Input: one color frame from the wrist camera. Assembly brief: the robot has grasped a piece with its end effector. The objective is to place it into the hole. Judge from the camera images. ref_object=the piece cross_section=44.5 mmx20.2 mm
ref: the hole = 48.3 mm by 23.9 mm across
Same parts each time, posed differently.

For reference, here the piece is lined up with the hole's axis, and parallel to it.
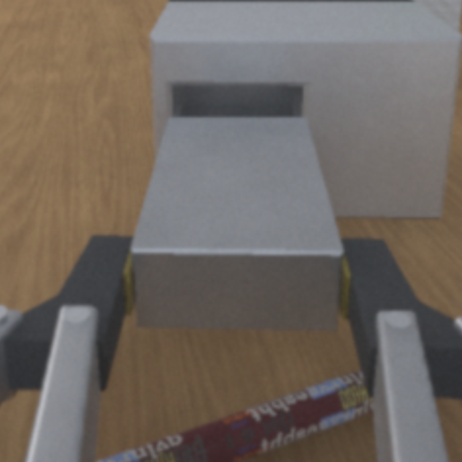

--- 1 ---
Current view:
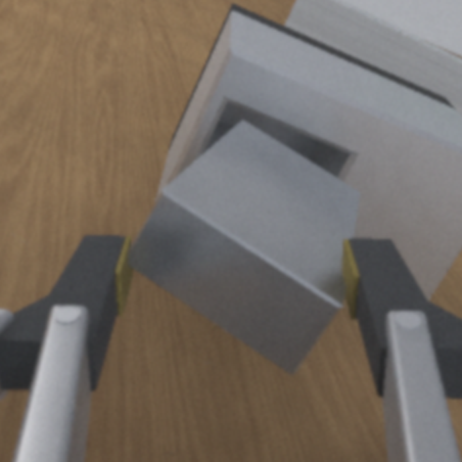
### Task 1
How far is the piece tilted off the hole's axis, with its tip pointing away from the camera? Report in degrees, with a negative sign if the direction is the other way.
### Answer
+11
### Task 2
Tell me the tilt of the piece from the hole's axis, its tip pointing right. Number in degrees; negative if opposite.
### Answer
+11
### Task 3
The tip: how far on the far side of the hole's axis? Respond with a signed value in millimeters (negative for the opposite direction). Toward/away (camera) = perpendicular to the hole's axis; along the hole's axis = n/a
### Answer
+0.4
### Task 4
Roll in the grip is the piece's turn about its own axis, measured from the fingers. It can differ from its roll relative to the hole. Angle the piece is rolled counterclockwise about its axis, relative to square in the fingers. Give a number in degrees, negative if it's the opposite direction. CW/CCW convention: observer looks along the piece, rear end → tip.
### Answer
-29
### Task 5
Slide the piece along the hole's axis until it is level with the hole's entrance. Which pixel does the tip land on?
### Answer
(282, 158)

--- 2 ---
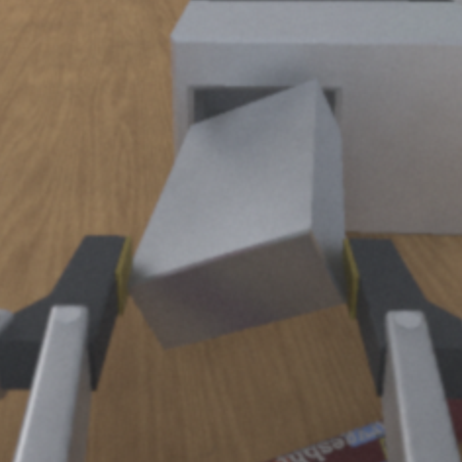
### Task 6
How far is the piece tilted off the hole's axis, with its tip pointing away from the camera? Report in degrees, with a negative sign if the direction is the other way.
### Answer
-5
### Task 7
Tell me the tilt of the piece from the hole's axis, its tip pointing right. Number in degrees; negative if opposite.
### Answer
+6
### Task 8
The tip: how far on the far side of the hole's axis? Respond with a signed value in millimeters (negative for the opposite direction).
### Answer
-2.8
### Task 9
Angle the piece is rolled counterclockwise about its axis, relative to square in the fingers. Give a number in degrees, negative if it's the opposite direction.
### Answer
+25
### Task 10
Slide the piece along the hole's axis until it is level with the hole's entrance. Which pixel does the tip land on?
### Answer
(264, 117)

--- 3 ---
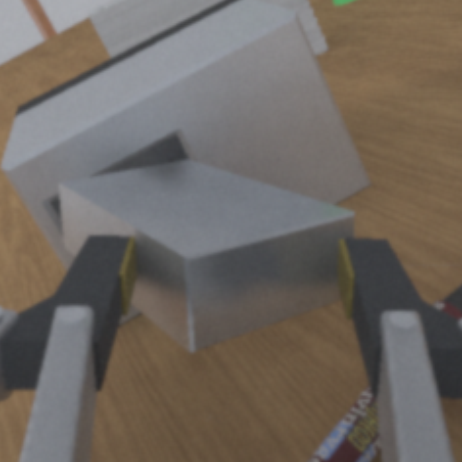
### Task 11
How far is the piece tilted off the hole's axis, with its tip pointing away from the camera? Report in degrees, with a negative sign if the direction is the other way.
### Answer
+4
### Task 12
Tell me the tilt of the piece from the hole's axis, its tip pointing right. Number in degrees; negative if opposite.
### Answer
-20
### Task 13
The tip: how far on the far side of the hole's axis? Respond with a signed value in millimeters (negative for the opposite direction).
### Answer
-4.5
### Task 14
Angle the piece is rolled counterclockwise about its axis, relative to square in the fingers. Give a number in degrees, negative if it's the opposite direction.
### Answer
+4
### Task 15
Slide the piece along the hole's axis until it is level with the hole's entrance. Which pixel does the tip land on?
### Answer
(125, 187)
